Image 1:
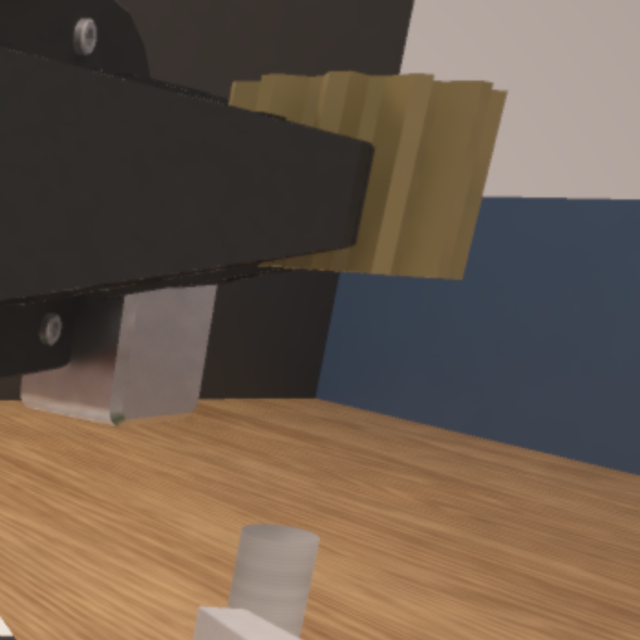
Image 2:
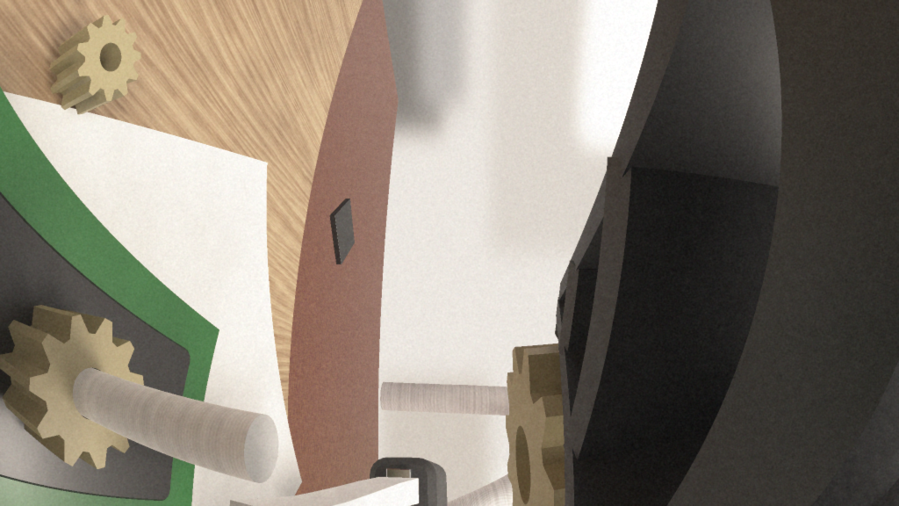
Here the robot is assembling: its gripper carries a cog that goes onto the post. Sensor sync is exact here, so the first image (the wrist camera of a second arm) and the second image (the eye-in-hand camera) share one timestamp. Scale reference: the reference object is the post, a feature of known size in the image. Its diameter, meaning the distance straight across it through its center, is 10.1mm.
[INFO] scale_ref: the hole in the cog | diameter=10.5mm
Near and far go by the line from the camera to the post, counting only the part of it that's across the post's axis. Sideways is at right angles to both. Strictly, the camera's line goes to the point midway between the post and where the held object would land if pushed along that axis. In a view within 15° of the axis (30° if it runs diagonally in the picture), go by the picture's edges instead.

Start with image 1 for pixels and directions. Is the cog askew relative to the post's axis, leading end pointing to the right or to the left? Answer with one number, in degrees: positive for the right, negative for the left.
-1
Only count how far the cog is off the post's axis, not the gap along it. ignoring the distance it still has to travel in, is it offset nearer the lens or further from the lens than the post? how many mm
further from the lens, 1.0 mm
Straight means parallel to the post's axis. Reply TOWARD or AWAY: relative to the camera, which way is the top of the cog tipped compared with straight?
AWAY
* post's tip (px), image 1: (280, 533)
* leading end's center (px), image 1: (326, 270)
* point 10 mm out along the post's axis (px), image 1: (294, 461)
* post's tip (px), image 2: (262, 448)
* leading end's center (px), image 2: (522, 465)
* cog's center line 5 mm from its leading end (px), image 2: (561, 460)
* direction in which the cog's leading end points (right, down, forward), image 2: [-1.00, 0.04, 0.01]
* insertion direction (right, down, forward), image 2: [-1.00, 0.00, 0.00]
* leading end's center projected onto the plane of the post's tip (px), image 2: (258, 448)
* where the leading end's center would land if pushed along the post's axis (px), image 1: (276, 531)
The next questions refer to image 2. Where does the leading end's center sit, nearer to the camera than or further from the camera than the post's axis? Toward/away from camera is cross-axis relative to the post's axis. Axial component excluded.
nearer
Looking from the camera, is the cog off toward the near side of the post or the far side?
Near side
